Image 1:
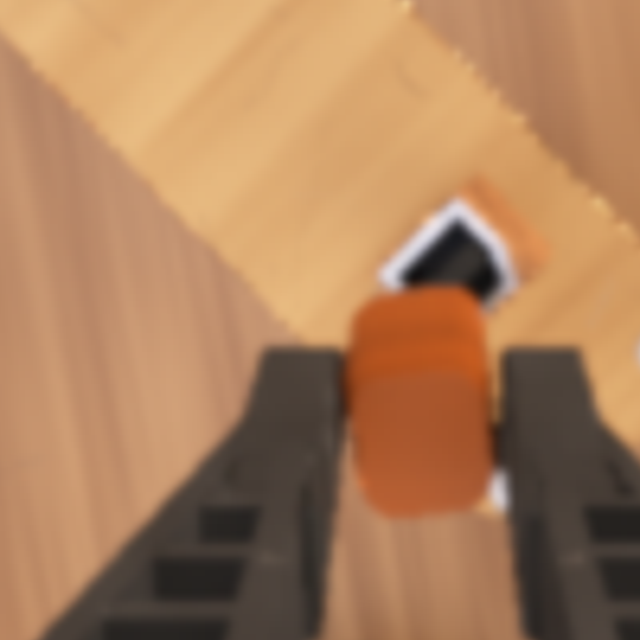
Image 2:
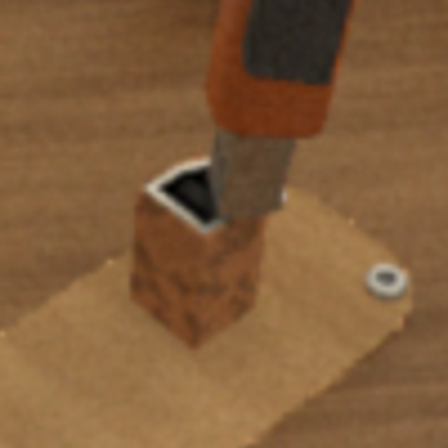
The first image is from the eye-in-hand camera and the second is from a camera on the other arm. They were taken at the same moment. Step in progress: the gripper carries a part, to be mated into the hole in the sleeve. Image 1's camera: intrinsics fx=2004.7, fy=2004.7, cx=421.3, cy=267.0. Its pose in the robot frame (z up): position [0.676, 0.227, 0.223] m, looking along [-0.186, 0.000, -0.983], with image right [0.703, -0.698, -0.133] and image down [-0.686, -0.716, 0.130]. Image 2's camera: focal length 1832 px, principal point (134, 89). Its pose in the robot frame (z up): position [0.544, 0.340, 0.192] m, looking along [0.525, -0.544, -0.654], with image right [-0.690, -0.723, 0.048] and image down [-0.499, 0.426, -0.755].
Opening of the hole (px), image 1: (454, 274)
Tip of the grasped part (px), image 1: (422, 325)
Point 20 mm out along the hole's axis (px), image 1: (425, 307)
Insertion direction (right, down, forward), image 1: [0.13, -0.13, 0.98]
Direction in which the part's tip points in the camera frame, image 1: [0.00, -0.23, 0.97]
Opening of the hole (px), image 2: (203, 192)
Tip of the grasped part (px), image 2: (243, 196)
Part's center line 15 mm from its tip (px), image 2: (267, 87)
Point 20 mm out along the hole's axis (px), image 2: (216, 60)
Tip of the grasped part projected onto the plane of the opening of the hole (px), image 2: (241, 210)
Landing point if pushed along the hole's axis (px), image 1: (425, 321)
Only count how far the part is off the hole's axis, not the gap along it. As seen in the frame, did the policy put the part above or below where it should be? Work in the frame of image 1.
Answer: Below
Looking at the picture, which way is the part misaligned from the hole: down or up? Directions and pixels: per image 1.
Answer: Down
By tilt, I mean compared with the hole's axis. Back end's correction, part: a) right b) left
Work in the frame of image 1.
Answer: b
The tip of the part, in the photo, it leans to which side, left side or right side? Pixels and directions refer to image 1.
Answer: left
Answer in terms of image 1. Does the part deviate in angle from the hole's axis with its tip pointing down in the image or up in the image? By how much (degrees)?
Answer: Up, 5.7°
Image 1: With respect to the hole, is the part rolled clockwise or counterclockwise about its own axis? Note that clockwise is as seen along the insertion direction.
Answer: Clockwise
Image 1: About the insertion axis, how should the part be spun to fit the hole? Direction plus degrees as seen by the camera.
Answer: CCW 37.6°
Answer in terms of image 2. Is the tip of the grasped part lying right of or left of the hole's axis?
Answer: Right
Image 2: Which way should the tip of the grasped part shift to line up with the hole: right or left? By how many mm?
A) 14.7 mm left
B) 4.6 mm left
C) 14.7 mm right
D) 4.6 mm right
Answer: B
